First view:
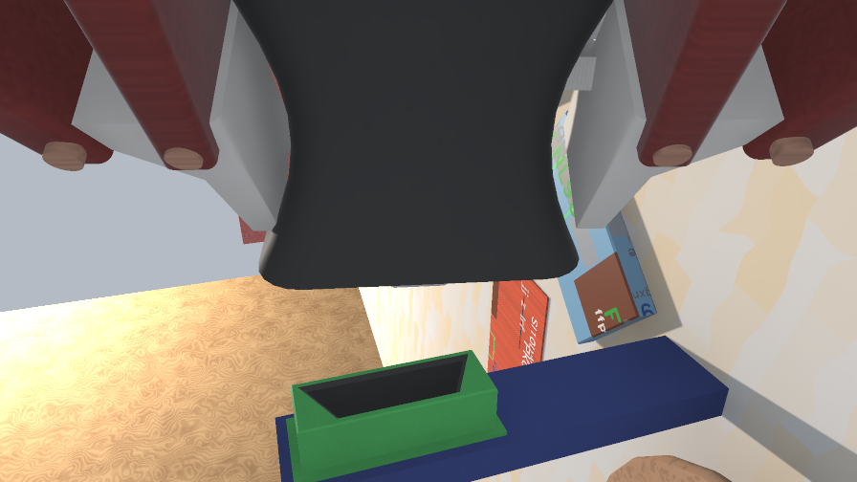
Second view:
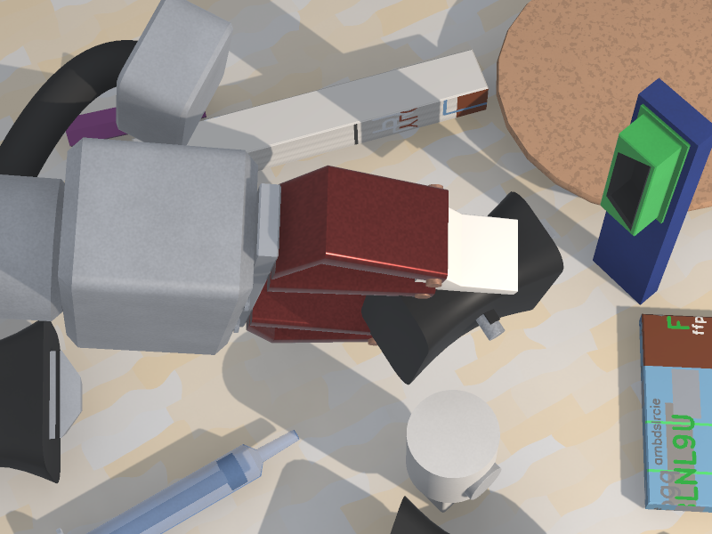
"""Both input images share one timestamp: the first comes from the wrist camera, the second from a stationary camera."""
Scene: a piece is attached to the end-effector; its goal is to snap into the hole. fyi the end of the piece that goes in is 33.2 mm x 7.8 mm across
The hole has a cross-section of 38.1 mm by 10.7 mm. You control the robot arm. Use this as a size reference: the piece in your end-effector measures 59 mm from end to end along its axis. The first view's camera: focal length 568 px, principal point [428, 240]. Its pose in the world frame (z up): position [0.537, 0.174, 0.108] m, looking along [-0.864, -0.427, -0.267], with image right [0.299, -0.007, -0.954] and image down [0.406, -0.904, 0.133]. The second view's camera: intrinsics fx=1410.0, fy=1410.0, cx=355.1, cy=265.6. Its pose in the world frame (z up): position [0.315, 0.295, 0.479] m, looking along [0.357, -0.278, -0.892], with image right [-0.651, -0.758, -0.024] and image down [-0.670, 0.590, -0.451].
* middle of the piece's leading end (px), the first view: [418, 281]
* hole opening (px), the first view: [393, 386]
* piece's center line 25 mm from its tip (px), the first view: [420, 168]
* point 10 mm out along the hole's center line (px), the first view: [391, 350]
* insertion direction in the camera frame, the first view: [0.01, 0.90, 0.43]
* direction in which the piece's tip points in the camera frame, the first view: [-0.02, 0.84, 0.54]
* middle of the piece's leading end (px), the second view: [548, 237]
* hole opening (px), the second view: [626, 187]
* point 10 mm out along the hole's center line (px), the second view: [604, 205]
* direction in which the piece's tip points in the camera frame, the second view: [0.84, -0.49, 0.24]
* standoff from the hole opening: 29.1 mm
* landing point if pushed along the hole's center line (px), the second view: [612, 185]
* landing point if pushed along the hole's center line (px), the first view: [420, 396]

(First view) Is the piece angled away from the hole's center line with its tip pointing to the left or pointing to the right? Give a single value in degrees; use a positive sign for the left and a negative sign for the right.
1

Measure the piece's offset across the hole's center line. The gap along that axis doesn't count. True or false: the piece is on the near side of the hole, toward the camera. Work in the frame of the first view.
True

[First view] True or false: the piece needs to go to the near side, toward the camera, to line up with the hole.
False

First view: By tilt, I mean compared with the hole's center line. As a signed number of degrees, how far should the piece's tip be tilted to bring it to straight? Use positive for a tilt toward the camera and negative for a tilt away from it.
+8°

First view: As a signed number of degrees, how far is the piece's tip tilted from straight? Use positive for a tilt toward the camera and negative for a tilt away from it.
-8°

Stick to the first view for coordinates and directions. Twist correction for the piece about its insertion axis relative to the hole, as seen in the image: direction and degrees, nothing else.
counterclockwise 11°

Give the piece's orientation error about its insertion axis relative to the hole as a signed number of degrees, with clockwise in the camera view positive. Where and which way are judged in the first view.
11°
